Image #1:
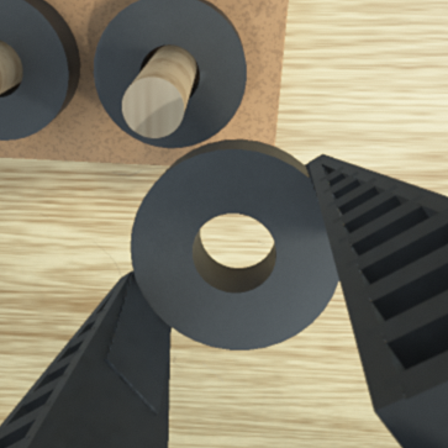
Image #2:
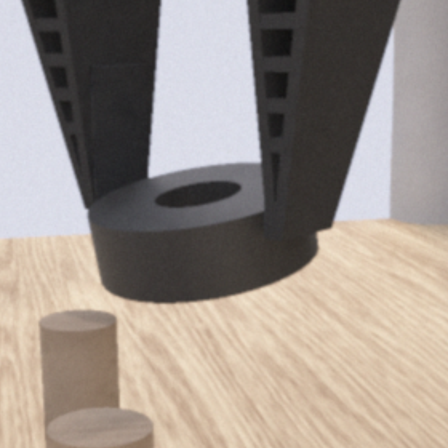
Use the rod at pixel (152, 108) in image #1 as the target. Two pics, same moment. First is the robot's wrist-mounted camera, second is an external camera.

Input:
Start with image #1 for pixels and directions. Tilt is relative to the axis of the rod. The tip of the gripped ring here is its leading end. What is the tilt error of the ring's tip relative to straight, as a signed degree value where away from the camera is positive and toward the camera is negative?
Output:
+9°
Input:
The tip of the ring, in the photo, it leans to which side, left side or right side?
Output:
right
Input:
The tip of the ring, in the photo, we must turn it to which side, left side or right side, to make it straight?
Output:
left
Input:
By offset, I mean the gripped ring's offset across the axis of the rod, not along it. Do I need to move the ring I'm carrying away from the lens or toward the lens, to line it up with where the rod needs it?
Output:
I need to move it toward the lens.
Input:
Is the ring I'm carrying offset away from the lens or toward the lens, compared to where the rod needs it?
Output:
It's offset away from the lens.
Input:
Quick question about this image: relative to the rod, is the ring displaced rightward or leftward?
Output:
It's displaced rightward.
